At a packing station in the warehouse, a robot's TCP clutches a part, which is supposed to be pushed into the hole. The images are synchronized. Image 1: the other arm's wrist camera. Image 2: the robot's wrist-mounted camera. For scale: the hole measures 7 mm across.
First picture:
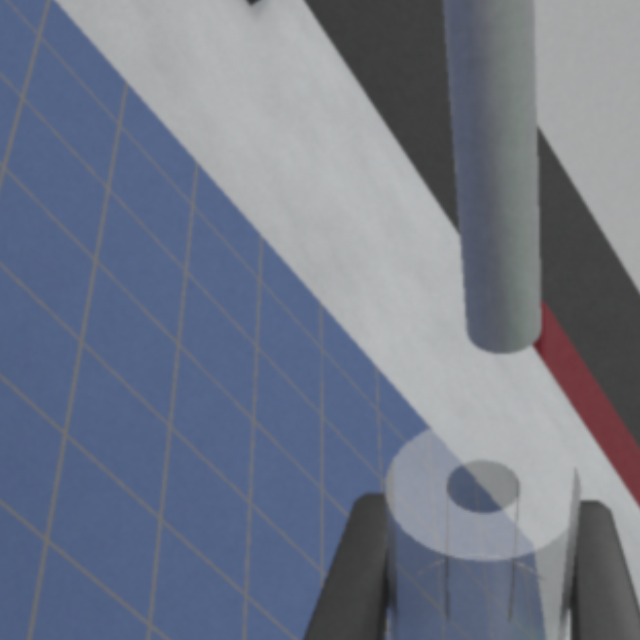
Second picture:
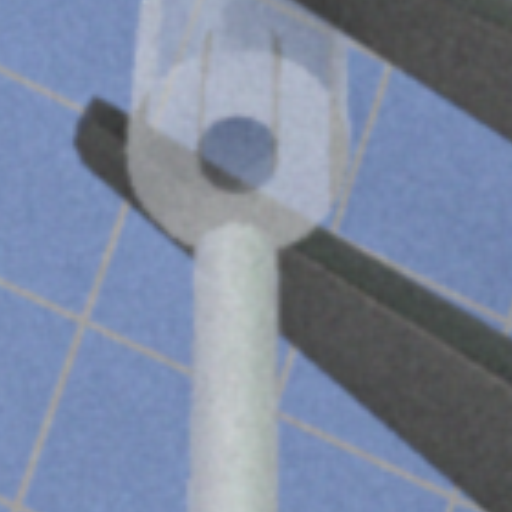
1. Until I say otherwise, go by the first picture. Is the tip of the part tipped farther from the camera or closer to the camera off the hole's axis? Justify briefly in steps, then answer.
Tip at [503, 327]
30 mm back along its center line: [489, 26]
If it were straight, that would be at [517, 13]
The difference has a component of 12.3 px closer to the camera
At about 7.19 px/mm, that's 12.3 / 7.19 = 1.7 mm
Its tail end leans asin(1.7 / 30) = 3° that way, so its tip points farther from the camera
So: Farther

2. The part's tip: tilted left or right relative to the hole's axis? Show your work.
Tip at [503, 327]
30 mm back along its center line: [489, 26]
If it were straight, that would be at [517, 13]
The difference has a component of 27.2 px left
At about 13.84 px/mm, that's 27.2 / 13.84 = 2.0 mm
Its tail end leans asin(2.0 / 30) = 4° that way, so its tip points right
So: Right

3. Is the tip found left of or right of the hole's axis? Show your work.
Tip at [503, 327], hole at [483, 486]
Gap along the axis ≈ 19.4 mm
Pushed straight in, it lands at [496, 482]
Its miss has a component of 13.4 px right
Scale that way ≈ 10.45 px/mm
Offset = 13.4 / 10.45 = 1.3 mm
So: Right

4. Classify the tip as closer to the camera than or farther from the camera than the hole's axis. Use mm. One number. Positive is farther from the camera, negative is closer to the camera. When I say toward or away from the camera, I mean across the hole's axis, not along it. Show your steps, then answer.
The first picture: tip at [503, 327], hole at [483, 486]
The second picture: tip at [236, 258], hole at [237, 155]
Let g be the gap along the axis, d the offset away from the first picture's camera, and s the offset to the right in the first picture
s ≈ 1.3 mm
In the first picture it looks 13.8 mm out along the axis: 0.69 g + 0.73 d = 13.8
In the second picture it looks 7.8 mm out along the axis: 0.46 g - 0.46 d - 0.76 s = 7.8
Solving: g = 19.5 mm, d = 0.4 mm
So: 0.4
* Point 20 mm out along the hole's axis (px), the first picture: [488, 327]
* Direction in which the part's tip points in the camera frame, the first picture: [0.06, 0.65, 0.76]
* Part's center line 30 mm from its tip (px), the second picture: [233, 504]
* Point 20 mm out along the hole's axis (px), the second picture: [233, 278]
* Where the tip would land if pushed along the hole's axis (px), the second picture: [240, 139]

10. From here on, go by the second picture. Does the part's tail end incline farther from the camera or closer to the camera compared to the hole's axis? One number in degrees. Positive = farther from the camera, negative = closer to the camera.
5

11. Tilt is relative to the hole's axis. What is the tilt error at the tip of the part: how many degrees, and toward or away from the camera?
5° toward the camera
